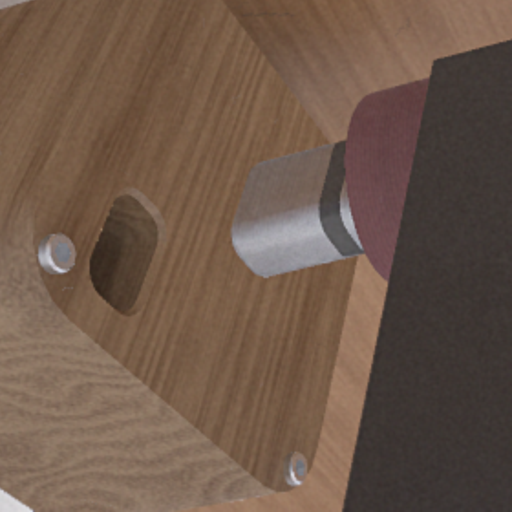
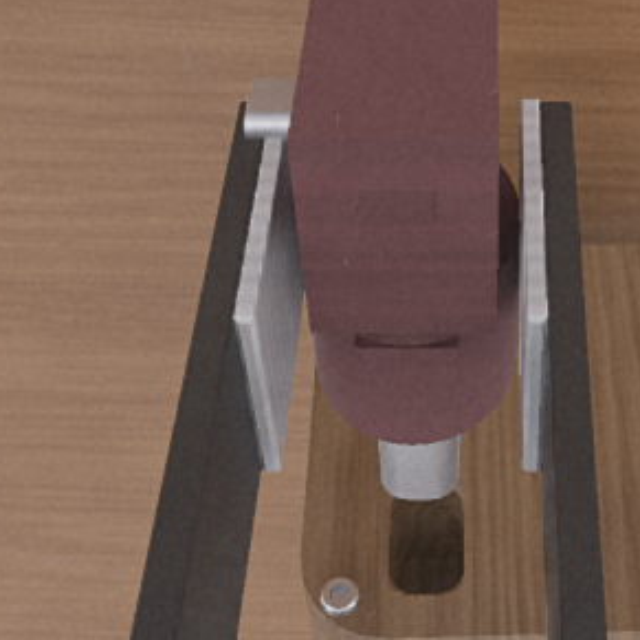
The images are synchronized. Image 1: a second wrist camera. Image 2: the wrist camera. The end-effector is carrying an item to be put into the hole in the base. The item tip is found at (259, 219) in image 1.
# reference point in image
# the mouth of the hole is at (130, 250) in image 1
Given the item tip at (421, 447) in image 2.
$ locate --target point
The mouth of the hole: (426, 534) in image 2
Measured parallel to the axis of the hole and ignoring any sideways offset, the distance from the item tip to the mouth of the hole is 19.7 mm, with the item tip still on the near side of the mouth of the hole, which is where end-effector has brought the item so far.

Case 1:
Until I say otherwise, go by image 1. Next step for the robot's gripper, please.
It's lined up and straight, so guide it straight in.

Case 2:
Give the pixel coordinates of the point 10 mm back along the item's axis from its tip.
(328, 202)

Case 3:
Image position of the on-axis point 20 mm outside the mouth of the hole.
(261, 219)

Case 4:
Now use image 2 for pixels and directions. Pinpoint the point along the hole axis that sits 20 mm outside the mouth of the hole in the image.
(421, 445)

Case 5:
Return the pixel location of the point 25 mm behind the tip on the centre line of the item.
(415, 311)

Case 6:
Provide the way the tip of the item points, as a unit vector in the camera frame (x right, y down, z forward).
[0.00, 0.76, 0.65]

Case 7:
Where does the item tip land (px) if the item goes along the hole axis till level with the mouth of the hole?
(426, 535)

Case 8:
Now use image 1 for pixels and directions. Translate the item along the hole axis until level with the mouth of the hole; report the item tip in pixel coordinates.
(129, 250)
